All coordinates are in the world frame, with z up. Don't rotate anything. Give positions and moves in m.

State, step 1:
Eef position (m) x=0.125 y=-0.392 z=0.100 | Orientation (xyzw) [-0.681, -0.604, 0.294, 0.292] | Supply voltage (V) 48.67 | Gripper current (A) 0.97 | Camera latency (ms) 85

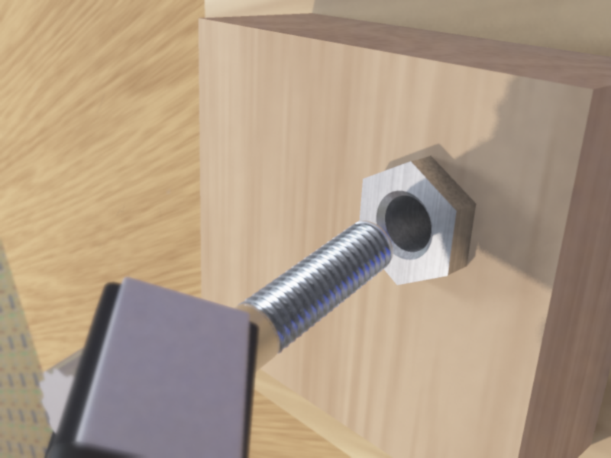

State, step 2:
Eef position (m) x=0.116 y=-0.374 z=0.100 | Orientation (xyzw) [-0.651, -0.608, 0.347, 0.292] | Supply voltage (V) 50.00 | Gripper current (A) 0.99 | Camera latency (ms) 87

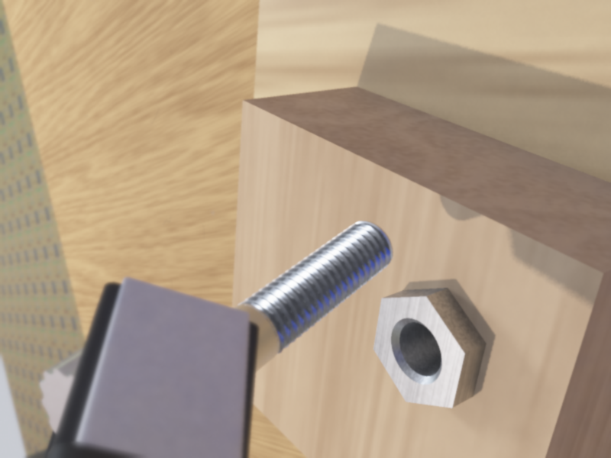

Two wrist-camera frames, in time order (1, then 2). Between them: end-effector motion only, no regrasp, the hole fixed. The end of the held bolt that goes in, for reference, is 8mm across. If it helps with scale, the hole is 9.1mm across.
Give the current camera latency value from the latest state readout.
87 ms
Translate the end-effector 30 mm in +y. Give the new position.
x=0.116 y=-0.344 z=0.100
